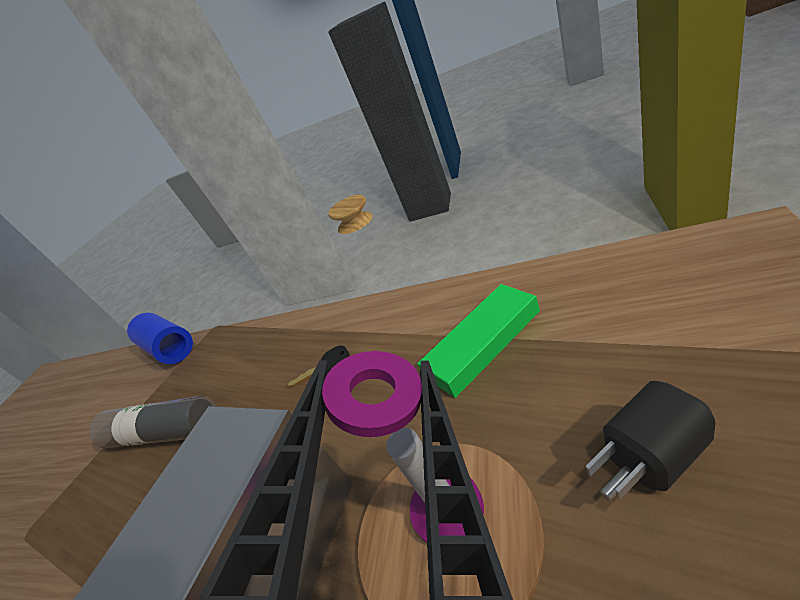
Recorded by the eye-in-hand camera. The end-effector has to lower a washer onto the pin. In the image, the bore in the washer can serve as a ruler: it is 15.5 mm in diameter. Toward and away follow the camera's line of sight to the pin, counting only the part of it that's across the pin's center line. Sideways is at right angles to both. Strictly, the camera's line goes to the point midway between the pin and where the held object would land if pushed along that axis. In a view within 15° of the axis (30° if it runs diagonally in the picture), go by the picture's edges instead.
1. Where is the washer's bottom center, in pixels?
[372, 395]
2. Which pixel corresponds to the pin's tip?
[401, 442]
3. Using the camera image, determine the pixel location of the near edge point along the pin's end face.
[409, 454]
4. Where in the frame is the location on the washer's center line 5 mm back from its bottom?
[372, 386]
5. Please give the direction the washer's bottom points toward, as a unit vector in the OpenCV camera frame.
[0.00, 0.80, 0.61]
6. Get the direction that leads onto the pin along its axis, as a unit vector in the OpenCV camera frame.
[0.37, 0.73, 0.58]
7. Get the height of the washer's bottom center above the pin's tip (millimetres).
27.1 mm
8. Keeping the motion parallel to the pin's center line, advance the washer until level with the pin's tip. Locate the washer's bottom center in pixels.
[401, 438]
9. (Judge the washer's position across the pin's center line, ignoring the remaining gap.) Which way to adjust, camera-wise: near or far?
Near.
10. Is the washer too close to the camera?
No.
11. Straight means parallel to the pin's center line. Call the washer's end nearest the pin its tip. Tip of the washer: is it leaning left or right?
Left.
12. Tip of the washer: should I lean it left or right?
Right.
